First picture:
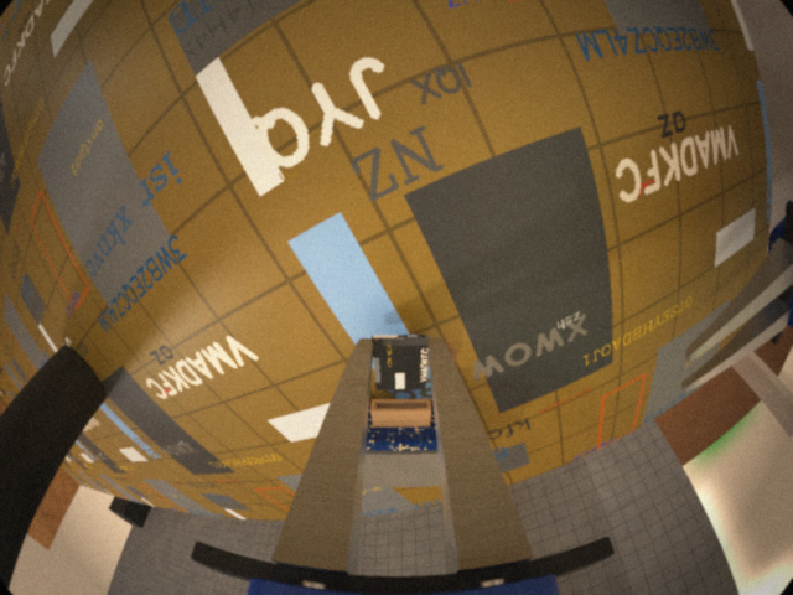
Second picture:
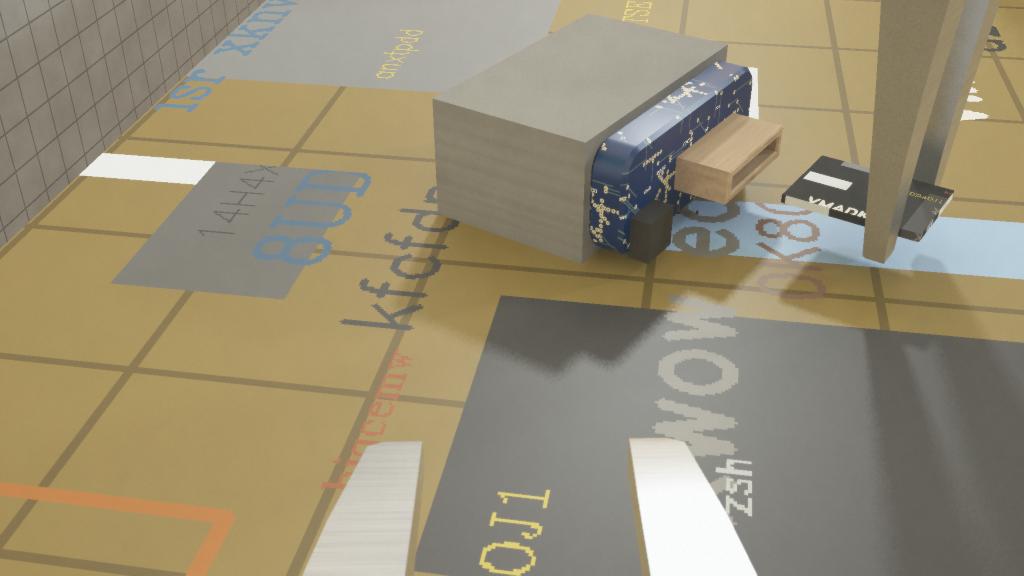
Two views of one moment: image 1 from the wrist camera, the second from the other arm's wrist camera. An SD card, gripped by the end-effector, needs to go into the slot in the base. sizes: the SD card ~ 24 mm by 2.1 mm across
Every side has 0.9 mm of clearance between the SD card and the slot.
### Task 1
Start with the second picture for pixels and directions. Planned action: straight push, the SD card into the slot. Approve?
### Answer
Yes. It's lined up and straight, so slide it straight in.
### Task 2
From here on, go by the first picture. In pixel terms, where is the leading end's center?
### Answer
(400, 388)
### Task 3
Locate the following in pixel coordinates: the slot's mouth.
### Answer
(401, 404)
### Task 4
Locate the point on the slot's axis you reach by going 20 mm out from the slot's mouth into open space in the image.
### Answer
(400, 377)
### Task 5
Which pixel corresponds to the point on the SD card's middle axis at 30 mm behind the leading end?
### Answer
(400, 340)
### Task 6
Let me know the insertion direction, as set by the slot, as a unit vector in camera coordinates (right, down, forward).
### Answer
[0.02, 0.88, 0.48]
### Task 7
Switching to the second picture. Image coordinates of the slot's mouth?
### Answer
(755, 164)
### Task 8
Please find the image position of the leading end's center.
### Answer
(801, 177)
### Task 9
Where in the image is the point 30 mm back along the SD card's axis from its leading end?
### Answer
(928, 213)
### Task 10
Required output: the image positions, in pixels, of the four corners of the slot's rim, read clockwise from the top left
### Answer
(733, 177), (778, 137), (776, 151), (731, 192)
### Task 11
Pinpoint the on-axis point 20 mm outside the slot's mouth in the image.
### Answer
(835, 186)
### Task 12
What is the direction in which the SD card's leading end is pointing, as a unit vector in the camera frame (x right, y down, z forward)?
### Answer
[-0.82, -0.31, 0.48]
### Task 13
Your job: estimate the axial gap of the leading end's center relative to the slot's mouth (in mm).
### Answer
11.7 mm
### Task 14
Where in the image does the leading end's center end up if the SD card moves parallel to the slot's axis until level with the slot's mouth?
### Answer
(755, 165)
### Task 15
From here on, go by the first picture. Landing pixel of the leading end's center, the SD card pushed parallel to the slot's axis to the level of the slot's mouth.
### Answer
(400, 404)
